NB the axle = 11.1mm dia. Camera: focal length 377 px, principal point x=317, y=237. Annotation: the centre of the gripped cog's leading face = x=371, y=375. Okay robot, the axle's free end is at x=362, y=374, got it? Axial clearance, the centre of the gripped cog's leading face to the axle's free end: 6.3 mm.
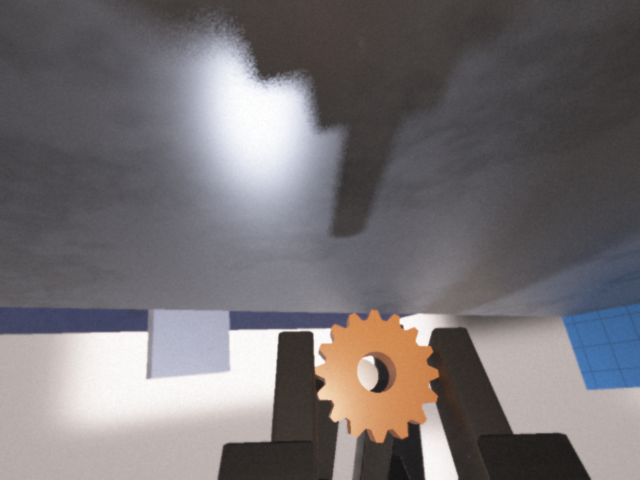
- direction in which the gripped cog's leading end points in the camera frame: [-0.02, 0.43, 0.90]

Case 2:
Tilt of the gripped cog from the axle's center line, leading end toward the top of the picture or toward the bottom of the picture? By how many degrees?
0.0°
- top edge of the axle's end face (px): x=361, y=358
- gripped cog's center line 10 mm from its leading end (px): x=376, y=372
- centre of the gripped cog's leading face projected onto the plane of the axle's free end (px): x=368, y=377
